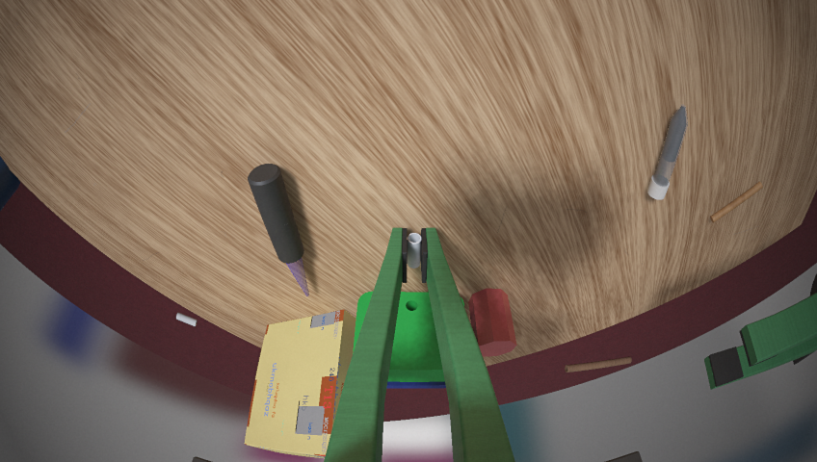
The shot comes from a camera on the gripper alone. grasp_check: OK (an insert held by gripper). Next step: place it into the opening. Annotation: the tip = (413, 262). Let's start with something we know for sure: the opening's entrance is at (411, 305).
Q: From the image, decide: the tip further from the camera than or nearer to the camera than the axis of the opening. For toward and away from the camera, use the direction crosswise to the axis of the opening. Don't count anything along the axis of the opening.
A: further
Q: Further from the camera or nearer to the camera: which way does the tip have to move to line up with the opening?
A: nearer
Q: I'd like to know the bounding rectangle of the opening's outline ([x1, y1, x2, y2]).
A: [405, 300, 417, 310]
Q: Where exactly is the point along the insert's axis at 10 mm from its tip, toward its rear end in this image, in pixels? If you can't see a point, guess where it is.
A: (414, 250)
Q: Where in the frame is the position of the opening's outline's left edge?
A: (405, 305)
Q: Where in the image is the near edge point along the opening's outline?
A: (411, 310)
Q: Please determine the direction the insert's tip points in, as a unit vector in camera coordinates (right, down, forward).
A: [0.00, 0.65, 0.76]
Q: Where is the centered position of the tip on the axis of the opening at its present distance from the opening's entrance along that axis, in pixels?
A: (413, 267)
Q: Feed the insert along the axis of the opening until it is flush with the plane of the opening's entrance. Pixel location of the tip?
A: (411, 301)
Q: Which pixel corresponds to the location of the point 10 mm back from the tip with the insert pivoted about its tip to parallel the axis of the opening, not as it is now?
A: (414, 250)
